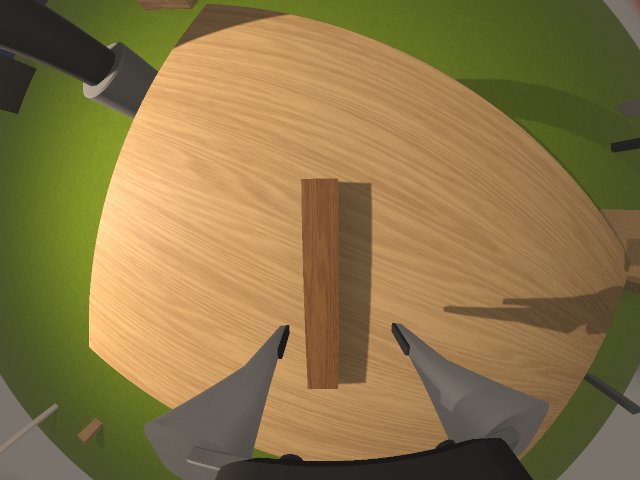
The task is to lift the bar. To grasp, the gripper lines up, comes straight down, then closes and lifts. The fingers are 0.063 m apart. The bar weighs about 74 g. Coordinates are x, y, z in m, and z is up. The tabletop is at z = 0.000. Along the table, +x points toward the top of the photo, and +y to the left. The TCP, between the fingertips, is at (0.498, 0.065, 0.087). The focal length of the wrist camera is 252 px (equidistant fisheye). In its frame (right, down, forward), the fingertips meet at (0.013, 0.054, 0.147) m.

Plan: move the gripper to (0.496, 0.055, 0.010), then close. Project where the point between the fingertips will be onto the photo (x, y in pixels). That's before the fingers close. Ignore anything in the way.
(347, 294)

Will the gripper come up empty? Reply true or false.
true

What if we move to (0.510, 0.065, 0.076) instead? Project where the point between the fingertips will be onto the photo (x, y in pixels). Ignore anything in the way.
(340, 306)

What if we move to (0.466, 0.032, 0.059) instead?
(381, 349)

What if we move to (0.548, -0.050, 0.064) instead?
(488, 243)

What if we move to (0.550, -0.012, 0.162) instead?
(554, 267)

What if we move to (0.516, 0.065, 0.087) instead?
(341, 302)

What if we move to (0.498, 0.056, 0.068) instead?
(353, 316)

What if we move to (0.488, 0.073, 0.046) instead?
(326, 318)

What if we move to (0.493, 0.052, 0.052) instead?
(356, 315)
